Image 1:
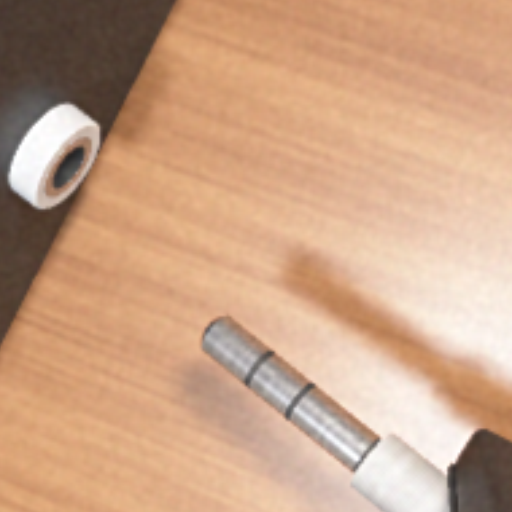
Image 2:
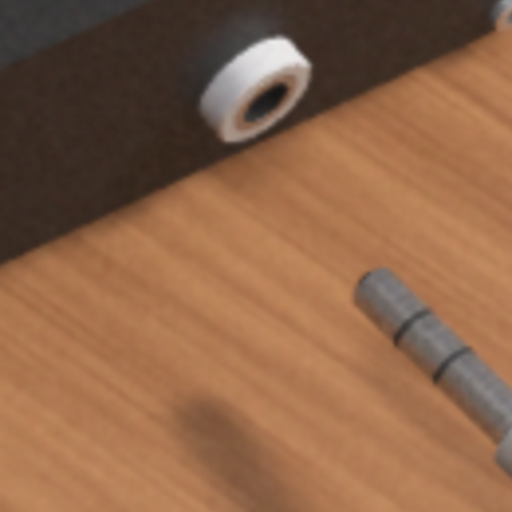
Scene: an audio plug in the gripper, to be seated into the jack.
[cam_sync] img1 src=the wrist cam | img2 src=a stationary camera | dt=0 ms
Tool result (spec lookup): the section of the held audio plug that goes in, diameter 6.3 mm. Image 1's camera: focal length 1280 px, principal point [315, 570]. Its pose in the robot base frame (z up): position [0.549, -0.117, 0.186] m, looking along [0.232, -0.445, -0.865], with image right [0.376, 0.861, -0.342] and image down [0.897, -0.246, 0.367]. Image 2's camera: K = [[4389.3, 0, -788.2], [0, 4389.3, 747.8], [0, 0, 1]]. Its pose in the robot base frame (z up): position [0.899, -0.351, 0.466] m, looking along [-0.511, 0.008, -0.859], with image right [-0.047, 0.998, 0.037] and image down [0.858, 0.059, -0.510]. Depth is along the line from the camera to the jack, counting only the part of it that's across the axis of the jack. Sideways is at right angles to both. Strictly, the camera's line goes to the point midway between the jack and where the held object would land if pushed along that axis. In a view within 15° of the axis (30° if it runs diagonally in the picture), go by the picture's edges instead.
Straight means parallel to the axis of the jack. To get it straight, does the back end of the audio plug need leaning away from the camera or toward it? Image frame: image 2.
Away from the camera

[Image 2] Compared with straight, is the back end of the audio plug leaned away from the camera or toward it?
Toward the camera

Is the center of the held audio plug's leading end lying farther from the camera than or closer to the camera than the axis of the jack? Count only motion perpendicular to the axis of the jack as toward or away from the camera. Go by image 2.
Closer

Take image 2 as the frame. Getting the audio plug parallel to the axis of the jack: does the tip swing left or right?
Right

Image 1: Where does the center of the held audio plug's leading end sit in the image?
[211, 329]

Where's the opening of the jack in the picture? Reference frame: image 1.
[68, 167]

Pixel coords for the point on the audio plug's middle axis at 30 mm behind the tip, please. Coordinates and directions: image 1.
[372, 459]

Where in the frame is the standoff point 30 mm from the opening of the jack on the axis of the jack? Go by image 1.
[234, 296]

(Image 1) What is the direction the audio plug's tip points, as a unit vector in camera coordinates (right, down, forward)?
[-0.76, -0.63, 0.14]

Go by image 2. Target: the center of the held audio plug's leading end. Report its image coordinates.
[366, 282]

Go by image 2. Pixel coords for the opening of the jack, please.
[265, 102]

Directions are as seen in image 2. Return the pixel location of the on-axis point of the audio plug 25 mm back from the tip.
[497, 410]

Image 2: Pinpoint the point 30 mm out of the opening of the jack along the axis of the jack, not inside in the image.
[407, 264]

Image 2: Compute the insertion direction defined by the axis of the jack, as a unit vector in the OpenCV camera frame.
[-0.50, -0.75, 0.43]

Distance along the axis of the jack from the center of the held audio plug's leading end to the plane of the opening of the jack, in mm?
29.7 mm

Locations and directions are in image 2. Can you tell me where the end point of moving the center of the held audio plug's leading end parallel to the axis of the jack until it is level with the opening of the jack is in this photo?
[227, 121]

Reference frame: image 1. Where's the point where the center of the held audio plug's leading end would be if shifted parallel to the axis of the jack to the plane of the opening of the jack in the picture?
[50, 204]
